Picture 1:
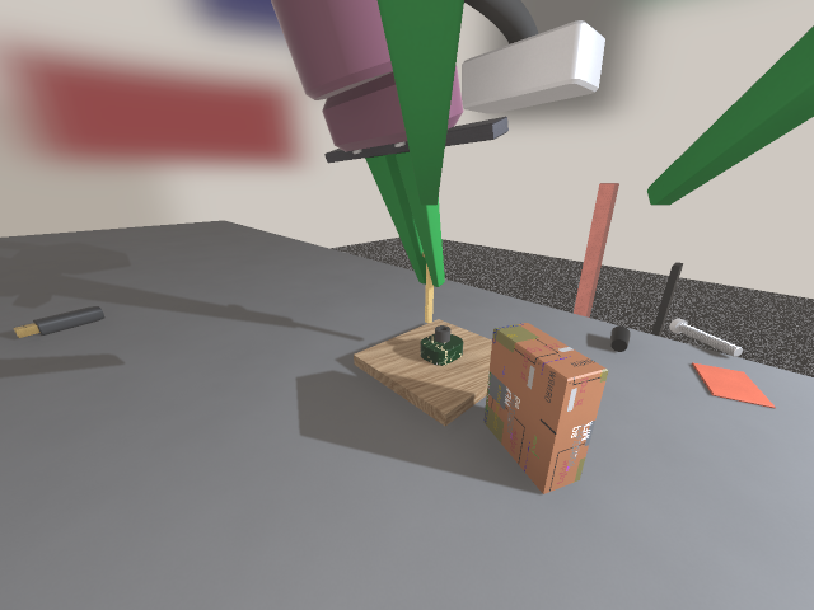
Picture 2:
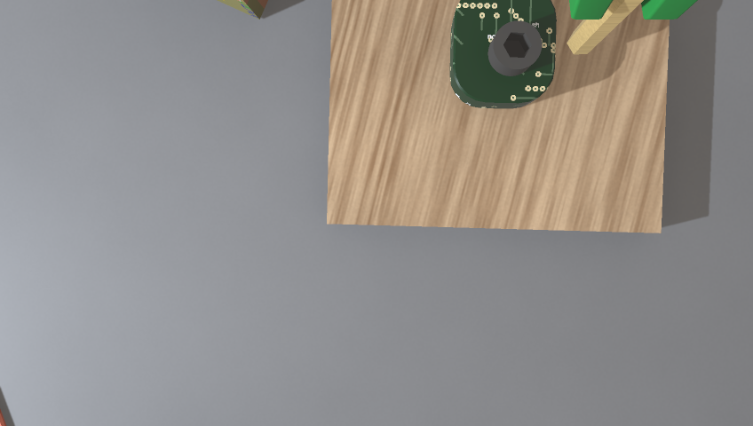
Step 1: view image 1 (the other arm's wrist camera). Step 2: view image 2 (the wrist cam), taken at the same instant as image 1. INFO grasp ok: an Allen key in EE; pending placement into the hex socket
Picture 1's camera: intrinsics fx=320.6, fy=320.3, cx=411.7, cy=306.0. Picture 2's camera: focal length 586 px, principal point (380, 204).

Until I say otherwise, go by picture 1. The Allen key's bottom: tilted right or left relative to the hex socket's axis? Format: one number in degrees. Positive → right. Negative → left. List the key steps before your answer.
Bottom at (428, 321)
30 mm back along its center line: (429, 282)
If it were straight, that would be at (429, 281)
The difference has a component of 0.6 px right
At about 1.47 px/mm, that's 0.6 / 1.47 = 0.4 mm
Its upper end leans asin(0.4 / 30) = 1° that way, so its bottom points left
Final answer: -1
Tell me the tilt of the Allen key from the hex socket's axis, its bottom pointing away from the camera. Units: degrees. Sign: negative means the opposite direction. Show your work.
If it were straight, the Allen key would be seen about 66° from end-on
It's seen about 63° from end-on
Its upper end leans 66 - 63 = 3° towards the camera, so its bottom points away from the camera
Final answer: 3
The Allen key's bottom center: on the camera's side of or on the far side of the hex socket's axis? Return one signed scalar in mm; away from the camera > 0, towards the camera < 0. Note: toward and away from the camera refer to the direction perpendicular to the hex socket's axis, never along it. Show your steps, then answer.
Picture 1: bottom at (428, 321), hex socket at (442, 328)
Picture 2: bottom at (579, 43), hex socket at (517, 45)
Let g be the gap along the axis, d the offset away from picture 1's camera, and s the offset to the right in picture 1
s ≈ -10.3 mm
In picture 1 it looks 4.6 mm out along the axis: 0.9 g + 0.43 d + 0.01 s = 4.6
In picture 2 it looks 10.6 mm across the axis (right is positive): 0.98 d - 0.2 s = 10.6
Solving: g = 1.1 mm, d = 8.7 mm
Final answer: 8.7
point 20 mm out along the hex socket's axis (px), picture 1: (444, 301)
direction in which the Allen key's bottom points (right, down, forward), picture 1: [-0.01, 0.91, 0.41]
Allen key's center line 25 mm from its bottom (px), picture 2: (616, 4)
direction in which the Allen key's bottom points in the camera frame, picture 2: [0.08, 0.00, 1.00]
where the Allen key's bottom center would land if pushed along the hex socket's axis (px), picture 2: (578, 44)
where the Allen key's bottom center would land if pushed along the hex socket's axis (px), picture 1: (428, 323)
